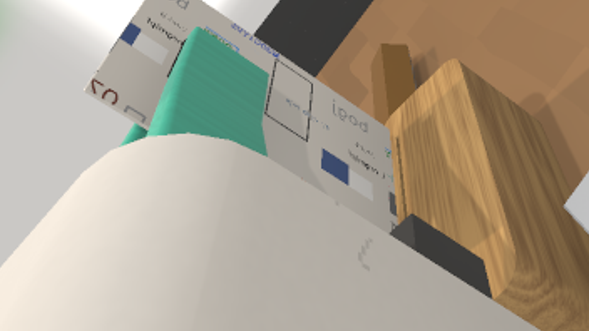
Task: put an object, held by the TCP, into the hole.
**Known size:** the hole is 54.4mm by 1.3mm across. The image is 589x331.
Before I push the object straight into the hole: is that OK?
Yes. It's lined up and straight, so guide it straight in.

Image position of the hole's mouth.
(404, 202)

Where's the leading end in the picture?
(394, 195)

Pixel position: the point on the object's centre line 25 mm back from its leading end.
(324, 149)

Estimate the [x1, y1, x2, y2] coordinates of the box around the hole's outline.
[396, 137, 415, 289]

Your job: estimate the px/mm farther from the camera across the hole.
1.9

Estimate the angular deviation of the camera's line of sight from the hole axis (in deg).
59

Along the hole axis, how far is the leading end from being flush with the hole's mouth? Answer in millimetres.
3.8 mm

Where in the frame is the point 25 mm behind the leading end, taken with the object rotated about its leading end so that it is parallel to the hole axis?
(324, 149)

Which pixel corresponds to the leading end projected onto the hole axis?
(394, 196)

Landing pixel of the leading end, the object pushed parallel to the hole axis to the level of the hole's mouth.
(404, 202)
